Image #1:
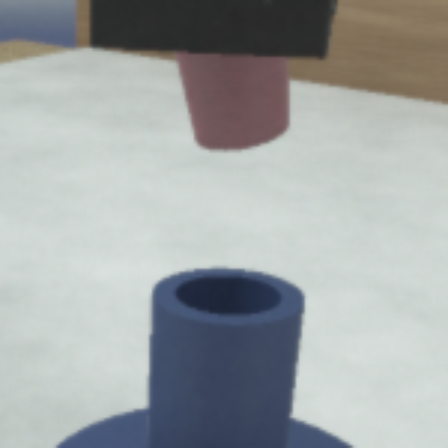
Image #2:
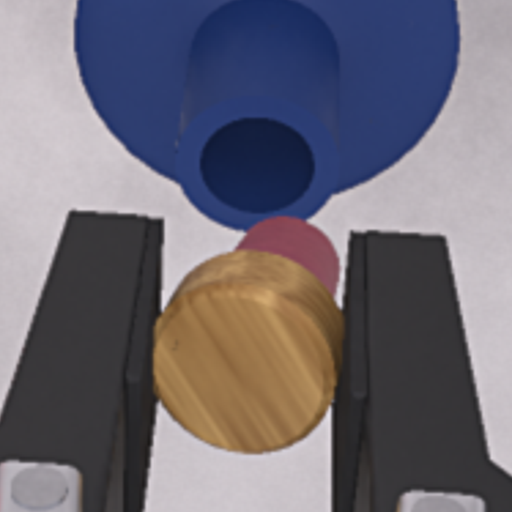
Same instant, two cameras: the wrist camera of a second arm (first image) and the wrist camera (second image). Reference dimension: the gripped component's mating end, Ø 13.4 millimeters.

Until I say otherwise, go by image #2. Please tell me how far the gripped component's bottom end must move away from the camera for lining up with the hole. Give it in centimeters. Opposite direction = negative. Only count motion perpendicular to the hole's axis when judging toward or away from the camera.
0.02
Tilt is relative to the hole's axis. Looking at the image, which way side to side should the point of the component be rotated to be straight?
Left
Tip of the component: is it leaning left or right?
Right.
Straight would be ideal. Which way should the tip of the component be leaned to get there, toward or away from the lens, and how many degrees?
Toward the lens, 10.7°
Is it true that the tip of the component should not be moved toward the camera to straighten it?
No
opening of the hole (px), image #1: (228, 294)
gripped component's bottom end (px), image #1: (241, 130)
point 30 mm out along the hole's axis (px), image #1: (247, 46)
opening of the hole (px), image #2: (257, 166)
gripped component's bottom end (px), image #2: (287, 265)
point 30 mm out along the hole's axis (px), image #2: (246, 322)
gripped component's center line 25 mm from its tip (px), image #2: (238, 373)
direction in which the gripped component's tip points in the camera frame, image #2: [0.24, -0.35, 0.90]
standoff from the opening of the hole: 1.97 cm
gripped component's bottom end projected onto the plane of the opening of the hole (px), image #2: (291, 166)
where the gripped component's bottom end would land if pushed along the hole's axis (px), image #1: (229, 283)
